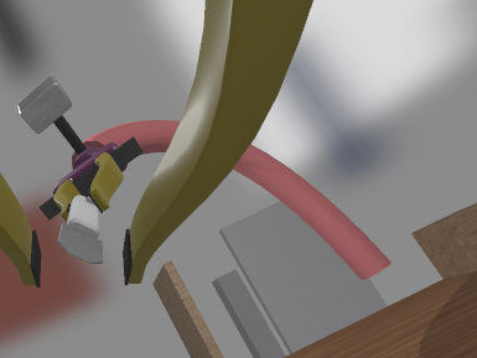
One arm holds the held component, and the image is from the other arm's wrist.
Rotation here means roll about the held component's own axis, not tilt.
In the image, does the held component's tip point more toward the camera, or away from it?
toward
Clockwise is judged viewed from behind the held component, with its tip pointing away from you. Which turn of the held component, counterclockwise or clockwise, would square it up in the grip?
counterclockwise
